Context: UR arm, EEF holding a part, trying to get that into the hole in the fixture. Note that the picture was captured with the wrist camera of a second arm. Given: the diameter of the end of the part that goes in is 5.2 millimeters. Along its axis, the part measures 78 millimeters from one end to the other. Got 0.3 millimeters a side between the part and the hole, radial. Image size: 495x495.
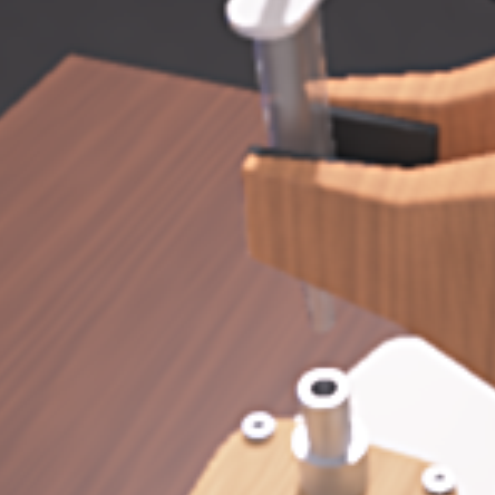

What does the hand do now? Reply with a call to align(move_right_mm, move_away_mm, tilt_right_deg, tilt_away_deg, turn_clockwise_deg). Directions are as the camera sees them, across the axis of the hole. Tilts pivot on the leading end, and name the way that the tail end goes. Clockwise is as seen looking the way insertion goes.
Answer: align(-1.0, -3.5, 0, 0, 0)
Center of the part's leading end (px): [322, 323]
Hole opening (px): [323, 387]
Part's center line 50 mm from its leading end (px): [291, 70]
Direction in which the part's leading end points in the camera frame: [0.05, 0.60, 0.80]
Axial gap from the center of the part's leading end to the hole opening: 11.7 mm
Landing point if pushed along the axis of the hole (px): [328, 372]
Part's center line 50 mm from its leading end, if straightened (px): [291, 70]
